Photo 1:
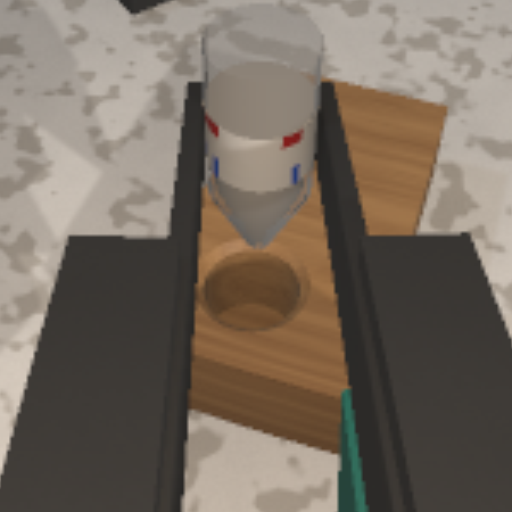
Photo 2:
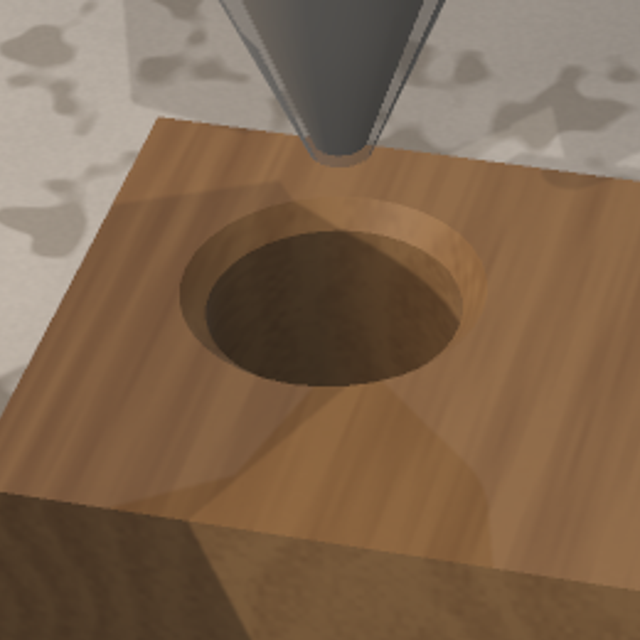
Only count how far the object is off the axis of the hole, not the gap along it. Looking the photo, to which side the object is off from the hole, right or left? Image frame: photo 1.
Right
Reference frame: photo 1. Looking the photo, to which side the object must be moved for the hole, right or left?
Left
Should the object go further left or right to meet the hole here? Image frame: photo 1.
left
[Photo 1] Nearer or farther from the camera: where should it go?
nearer
